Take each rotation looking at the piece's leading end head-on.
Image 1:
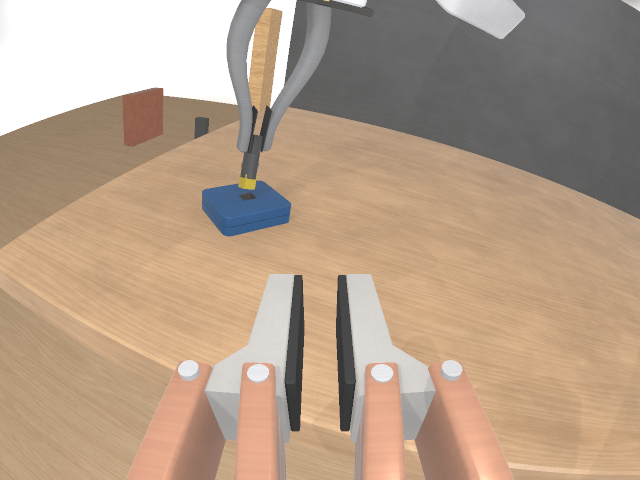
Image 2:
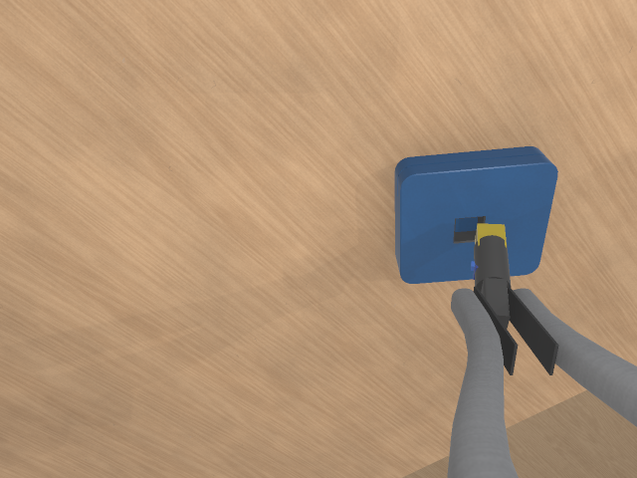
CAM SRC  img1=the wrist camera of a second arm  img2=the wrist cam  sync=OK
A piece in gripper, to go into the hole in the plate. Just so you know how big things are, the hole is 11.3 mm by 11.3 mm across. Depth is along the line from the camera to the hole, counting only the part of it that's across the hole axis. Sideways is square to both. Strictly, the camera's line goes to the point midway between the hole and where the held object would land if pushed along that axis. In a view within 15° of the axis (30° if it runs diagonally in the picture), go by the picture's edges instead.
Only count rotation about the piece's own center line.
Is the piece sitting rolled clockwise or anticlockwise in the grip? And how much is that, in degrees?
Clockwise, 8°

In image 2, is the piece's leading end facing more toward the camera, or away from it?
Away

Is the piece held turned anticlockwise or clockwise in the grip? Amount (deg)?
Clockwise, 8°
